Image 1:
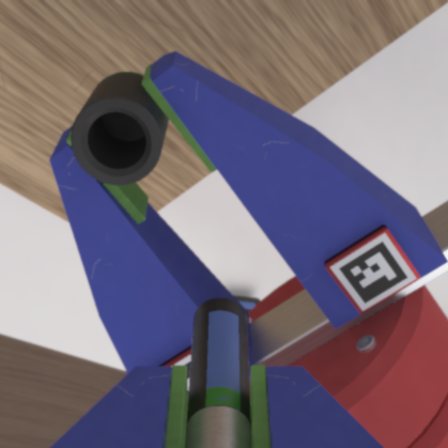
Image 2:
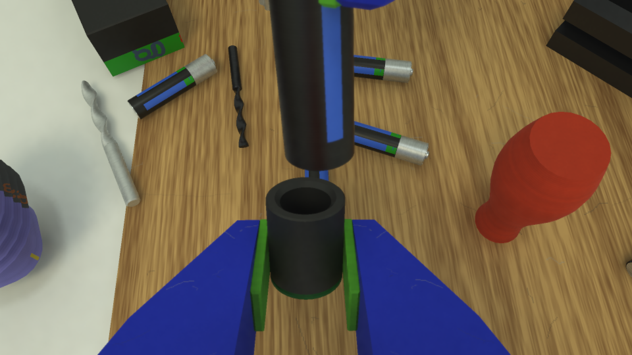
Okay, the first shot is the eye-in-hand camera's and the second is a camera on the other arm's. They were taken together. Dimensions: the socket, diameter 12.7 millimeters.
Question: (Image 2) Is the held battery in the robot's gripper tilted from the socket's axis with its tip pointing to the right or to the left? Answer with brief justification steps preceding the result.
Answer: Tip at [319, 153]
20 mm back along its center line: [312, 19]
If it were straight, that would be at [320, 16]
The difference has a component of 8.4 px to the left
At about 7.82 px/mm, that's 8.4 / 7.82 = 1.1 mm
Its rear end leans asin(1.1 / 20) = 3° that way, so its tip points to the right
=> Right
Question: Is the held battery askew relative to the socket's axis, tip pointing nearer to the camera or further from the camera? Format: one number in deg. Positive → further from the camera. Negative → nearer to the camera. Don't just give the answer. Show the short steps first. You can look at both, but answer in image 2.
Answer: If it were straight, the held battery would be seen about 62° from end-on
It's seen about 58° from end-on
Its rear end leans 62 - 58 = 4° nearer to the camera, so its tip points further from the camera
=> 4
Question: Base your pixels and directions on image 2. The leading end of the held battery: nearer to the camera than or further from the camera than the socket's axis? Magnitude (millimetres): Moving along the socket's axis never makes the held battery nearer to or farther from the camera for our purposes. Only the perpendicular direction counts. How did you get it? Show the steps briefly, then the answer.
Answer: Image 2: tip at [319, 153], socket at [305, 196]
Image 1: tip at [220, 318], socket at [116, 142]
Let g be the gap along the axis, d the offset away from image 2's camera, and s the offset to the right in image 2
s ≈ 2.7 mm
In image 2 it looks 6.5 mm out along the axis: 0.84 g + 0.55 d - 0.01 s = 6.5
In image 1 it looks 31.5 mm across the axis (right is positive): -0.88 d + 0.47 s = 31.5
Solving: g = 30.3 mm, d = -34.4 mm
=> Nearer, 34.4 mm
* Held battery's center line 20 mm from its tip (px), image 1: [219, 384]
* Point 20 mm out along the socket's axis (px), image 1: [103, 173]
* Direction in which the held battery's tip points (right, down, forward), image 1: [0.00, -0.54, 0.84]
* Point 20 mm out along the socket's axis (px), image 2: [304, 121]
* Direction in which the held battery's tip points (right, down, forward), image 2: [0.05, 0.82, 0.57]
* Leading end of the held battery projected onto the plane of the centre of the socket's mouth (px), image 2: [318, 299]
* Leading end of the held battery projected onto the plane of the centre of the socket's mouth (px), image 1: [221, 253]
